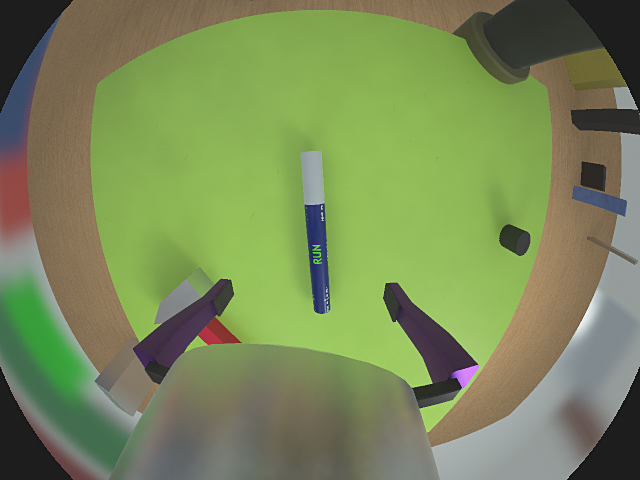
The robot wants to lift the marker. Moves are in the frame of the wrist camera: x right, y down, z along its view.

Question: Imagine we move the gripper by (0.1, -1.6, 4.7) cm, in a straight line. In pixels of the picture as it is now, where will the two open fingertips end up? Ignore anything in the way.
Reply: (254, 257) and (369, 259)

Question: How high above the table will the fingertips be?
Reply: 1.2 cm

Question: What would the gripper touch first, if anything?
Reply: Nothing
